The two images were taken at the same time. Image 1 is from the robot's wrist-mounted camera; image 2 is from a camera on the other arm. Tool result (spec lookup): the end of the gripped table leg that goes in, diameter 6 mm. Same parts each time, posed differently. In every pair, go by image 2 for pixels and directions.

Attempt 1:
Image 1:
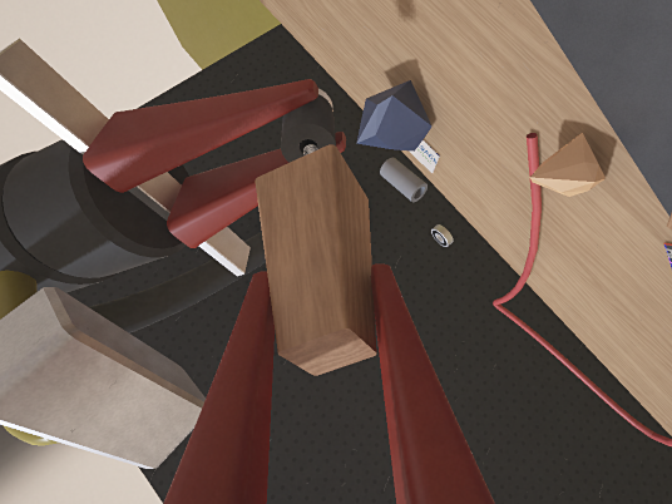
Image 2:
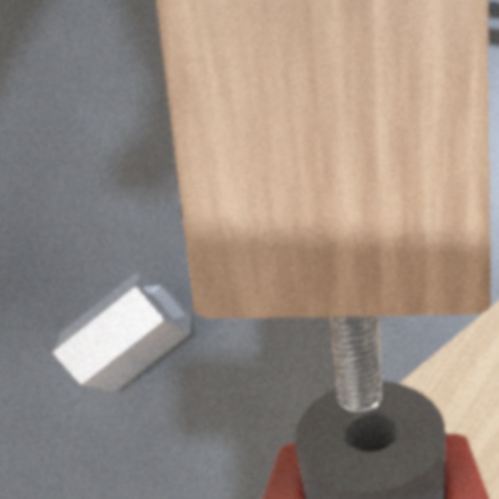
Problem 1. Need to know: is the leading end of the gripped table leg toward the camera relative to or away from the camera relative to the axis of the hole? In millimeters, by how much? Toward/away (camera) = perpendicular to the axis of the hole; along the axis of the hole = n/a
away, 1.9 mm

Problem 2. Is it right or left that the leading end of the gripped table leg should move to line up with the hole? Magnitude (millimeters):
right, 1.1 mm

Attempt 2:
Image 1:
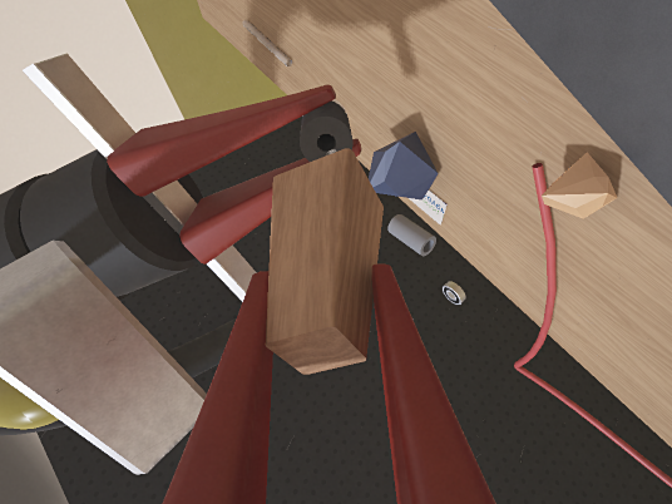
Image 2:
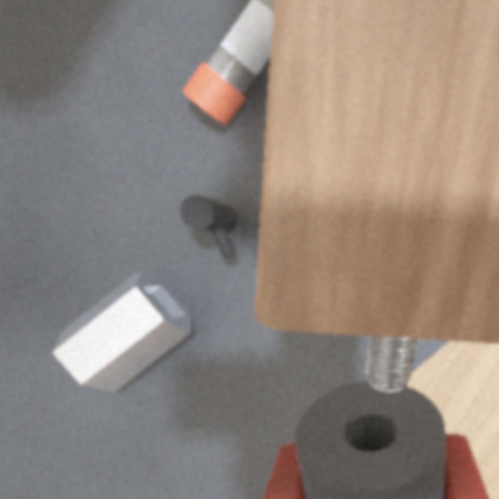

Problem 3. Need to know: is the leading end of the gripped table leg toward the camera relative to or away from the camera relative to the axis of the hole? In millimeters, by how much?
away, 1.4 mm

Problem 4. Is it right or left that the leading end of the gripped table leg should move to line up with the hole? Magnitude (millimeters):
left, 2.7 mm

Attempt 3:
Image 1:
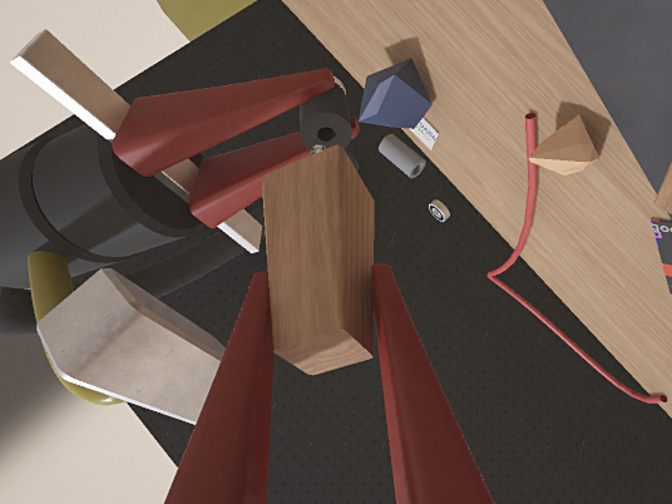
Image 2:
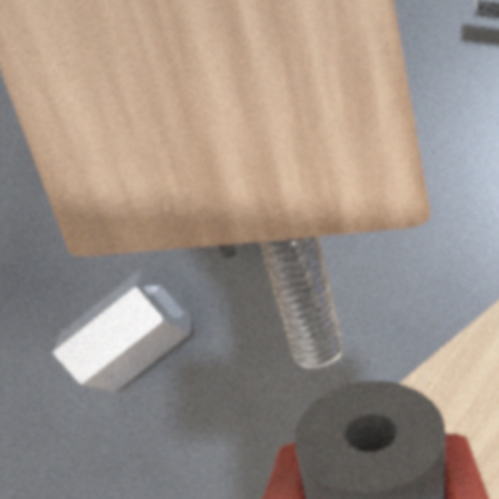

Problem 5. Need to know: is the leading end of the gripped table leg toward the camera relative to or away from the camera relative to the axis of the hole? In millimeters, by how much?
toward, 0.4 mm

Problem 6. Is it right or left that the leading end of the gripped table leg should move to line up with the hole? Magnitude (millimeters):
right, 5.4 mm
